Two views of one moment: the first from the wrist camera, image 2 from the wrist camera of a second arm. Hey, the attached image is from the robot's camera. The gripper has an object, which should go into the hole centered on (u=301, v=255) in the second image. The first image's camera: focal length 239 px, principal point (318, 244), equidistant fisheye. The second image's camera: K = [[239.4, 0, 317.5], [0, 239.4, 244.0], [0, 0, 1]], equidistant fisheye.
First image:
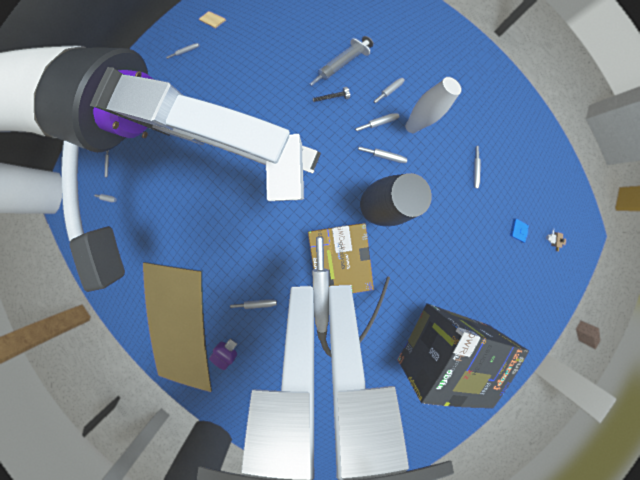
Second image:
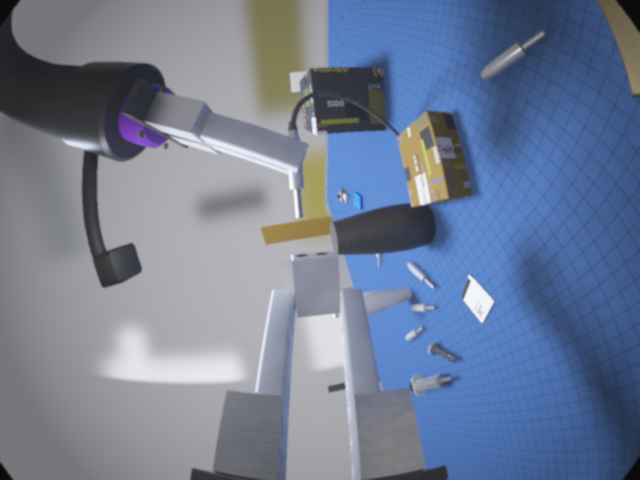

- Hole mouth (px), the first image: (287, 199)
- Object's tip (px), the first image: (319, 236)
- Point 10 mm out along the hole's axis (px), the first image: (288, 219)
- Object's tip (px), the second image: (299, 218)
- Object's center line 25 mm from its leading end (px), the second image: (296, 177)
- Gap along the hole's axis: 1.99 cm
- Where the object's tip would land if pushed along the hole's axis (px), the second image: (302, 250)
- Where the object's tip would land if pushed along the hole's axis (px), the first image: (318, 198)

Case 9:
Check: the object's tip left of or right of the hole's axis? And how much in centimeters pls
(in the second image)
0.03 cm right

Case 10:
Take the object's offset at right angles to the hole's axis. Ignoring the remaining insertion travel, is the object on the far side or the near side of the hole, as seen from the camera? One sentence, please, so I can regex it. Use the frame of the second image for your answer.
It is on the far side.

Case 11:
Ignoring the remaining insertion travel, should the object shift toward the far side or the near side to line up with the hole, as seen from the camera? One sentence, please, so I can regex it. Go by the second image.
It should shift toward the near side.

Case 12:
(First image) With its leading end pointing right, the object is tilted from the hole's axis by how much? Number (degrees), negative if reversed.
0.1
